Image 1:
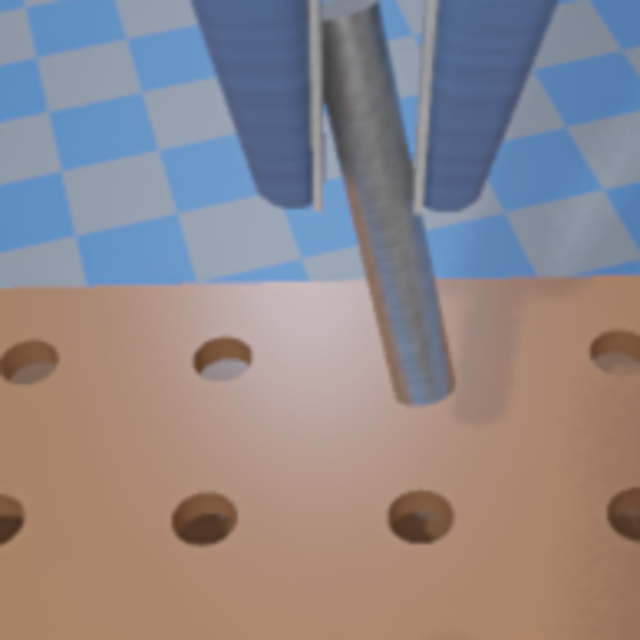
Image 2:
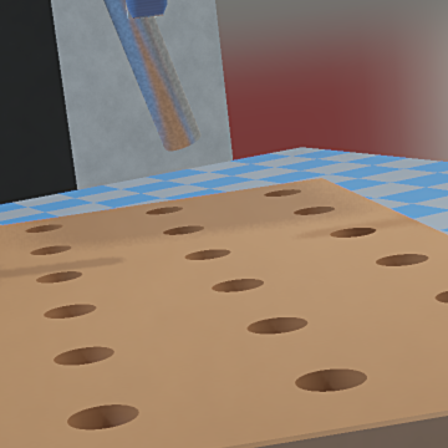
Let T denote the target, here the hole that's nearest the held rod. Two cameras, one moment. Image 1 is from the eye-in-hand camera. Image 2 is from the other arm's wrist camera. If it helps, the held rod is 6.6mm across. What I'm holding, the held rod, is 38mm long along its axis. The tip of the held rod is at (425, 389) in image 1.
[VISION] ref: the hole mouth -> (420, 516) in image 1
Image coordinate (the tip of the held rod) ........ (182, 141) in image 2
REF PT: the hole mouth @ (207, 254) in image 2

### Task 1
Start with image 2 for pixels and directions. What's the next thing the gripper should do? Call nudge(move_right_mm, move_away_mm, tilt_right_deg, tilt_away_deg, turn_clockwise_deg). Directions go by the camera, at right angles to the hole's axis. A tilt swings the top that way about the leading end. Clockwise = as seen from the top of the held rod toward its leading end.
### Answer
nudge(1.9, -0.3, 14, 14, 0)
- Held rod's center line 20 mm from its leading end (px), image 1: (384, 206)
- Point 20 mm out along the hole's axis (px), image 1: (419, 401)
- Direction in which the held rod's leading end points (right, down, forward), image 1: [0.22, 0.73, 0.64]
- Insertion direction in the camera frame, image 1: [0.05, 0.53, 0.85]
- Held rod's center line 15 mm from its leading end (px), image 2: (150, 60)
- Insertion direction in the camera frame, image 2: [0.13, 0.96, 0.23]
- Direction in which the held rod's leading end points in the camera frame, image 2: [0.38, 0.83, 0.42]
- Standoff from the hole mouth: 20 mm
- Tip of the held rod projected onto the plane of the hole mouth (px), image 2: (196, 255)
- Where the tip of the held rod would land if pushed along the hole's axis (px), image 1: (425, 504)

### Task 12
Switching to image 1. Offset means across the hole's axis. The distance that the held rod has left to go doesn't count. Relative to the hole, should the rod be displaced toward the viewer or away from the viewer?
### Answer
Toward the viewer

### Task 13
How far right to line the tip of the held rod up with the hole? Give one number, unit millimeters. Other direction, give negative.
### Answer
-1
